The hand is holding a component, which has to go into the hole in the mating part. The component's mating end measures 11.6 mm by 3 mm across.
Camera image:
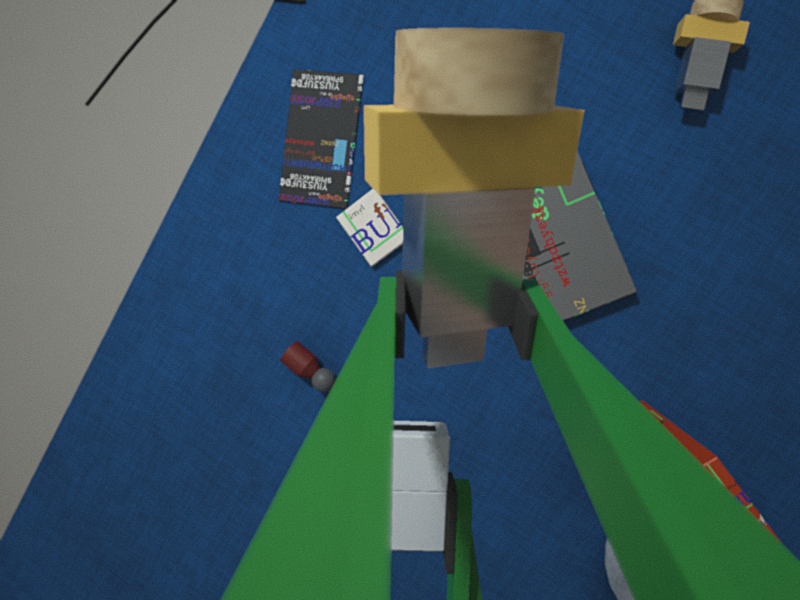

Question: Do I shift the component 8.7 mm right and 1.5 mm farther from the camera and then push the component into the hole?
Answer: Not yet. That move goes the wrong way. Tilt the component's rear end 21° farther from the camera, pivoting on its tip. Twist it 15° clockwise, as seen from its rear end. Shift the component 8.7 mm left and 1.5 mm farther from the camera. Then push it straight in.
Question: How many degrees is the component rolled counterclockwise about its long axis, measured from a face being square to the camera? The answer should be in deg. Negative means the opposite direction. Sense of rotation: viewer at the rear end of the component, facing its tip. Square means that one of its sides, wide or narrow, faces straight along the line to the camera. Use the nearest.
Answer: 23
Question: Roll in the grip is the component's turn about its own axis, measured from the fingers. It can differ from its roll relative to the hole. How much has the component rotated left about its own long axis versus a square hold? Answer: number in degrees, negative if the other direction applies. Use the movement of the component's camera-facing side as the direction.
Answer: -15
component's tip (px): (453, 360)
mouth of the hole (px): (406, 427)
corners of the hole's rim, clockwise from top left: (376, 423), (435, 425), (436, 431), (375, 429)
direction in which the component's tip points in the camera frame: [-0.02, 0.89, 0.45]
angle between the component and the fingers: 90°
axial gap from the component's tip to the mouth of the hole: 14.6 mm
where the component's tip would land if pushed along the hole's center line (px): (449, 433)
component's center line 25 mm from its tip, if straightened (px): (458, 231)
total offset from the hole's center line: 8.9 mm
